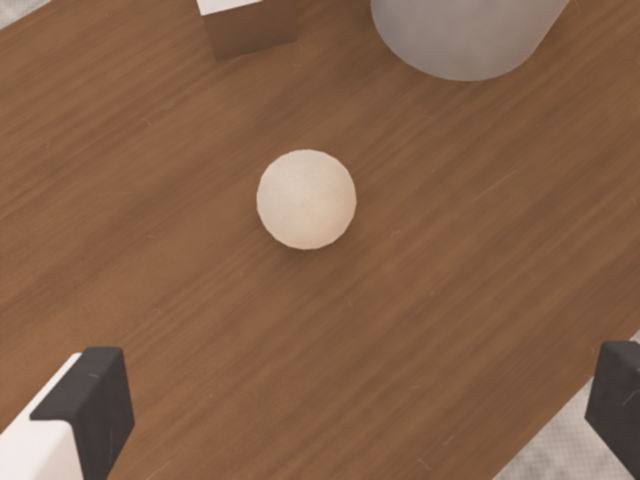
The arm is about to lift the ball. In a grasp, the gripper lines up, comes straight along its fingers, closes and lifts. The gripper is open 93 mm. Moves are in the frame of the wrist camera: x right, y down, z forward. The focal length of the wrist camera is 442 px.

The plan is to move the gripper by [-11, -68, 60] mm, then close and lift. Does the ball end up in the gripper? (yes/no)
no
